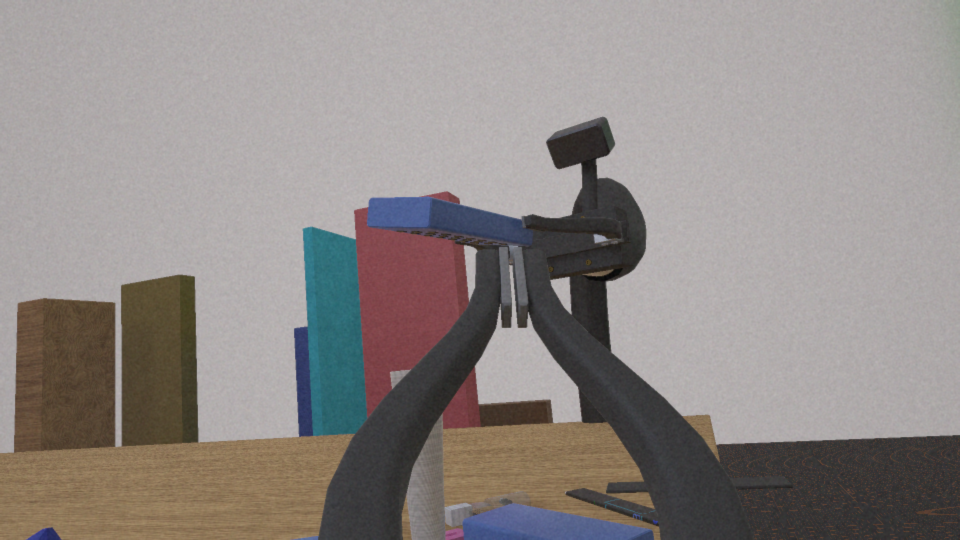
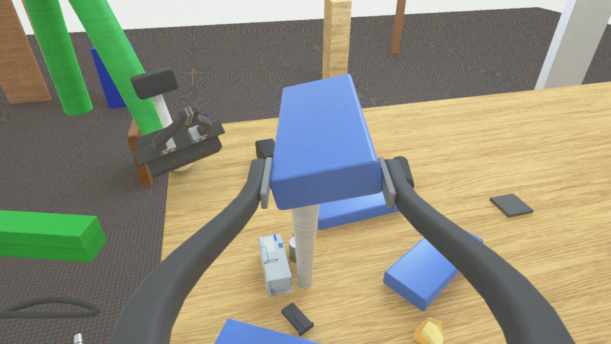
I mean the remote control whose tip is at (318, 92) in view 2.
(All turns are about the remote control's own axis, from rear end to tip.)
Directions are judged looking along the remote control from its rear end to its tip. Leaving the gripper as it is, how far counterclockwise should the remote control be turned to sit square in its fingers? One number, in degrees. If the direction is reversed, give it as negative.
-13
